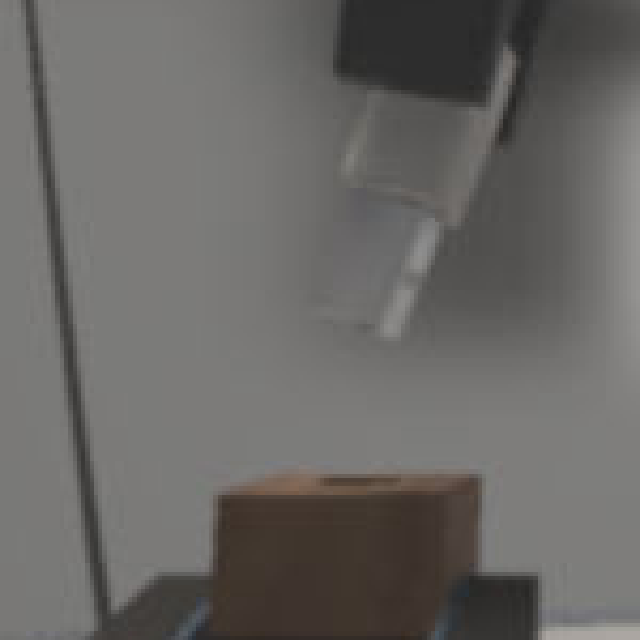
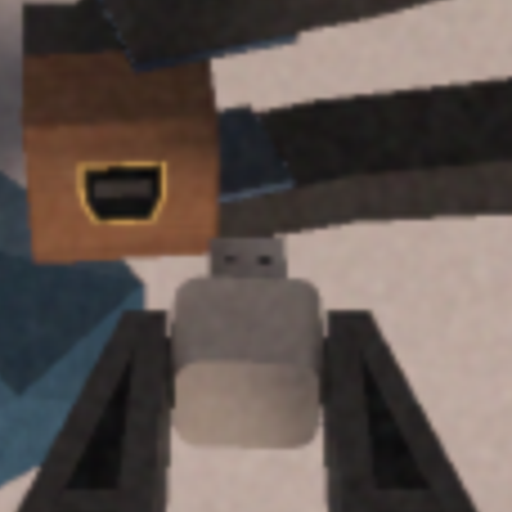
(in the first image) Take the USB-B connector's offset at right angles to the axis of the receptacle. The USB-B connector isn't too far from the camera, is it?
No, it isn't.
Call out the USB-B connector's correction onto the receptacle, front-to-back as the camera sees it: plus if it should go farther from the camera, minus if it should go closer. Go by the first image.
+12.7 mm
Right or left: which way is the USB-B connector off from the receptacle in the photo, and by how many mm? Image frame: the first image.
Left, 1.4 mm
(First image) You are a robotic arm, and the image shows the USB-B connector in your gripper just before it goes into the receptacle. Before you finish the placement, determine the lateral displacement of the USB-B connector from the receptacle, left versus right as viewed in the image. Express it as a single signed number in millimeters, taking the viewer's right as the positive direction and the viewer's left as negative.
-1.4 mm
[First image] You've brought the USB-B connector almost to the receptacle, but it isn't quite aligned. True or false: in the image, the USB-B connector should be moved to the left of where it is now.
False
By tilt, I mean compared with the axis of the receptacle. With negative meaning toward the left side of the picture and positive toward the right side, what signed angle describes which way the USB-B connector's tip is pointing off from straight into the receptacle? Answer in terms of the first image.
-19°
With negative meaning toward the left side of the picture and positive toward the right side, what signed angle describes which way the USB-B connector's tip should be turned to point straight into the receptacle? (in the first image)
+19°
